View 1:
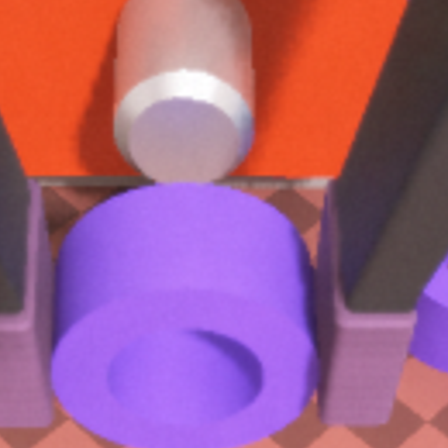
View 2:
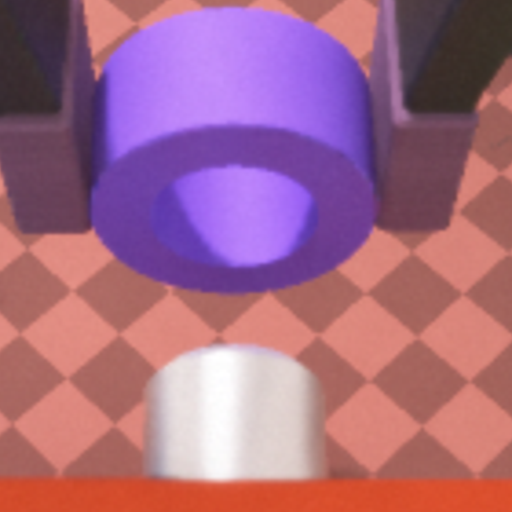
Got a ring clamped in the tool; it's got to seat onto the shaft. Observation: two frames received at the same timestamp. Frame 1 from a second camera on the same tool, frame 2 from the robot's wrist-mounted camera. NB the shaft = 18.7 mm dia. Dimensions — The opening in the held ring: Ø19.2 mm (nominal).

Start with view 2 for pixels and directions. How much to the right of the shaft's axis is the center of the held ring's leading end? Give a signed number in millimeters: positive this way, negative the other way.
0
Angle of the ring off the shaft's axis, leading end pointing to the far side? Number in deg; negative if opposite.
0
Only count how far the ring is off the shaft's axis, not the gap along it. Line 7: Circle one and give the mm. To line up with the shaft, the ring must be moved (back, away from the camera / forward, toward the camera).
Forward, toward the camera, 2 mm
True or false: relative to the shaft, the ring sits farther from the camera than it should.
True
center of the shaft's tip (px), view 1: x=183, y=143
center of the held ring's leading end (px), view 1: x=184, y=280
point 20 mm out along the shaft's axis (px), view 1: x=183, y=262
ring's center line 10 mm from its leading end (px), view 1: x=185, y=344
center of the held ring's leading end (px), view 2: x=234, y=219
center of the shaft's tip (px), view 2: x=234, y=378
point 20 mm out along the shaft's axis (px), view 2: x=235, y=216
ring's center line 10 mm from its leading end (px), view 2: x=233, y=147
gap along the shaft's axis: 21 mm
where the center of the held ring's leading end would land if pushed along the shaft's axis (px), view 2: x=233, y=387
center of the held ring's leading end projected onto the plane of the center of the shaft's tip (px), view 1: x=185, y=156
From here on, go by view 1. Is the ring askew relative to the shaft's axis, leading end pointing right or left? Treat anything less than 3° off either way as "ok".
ok
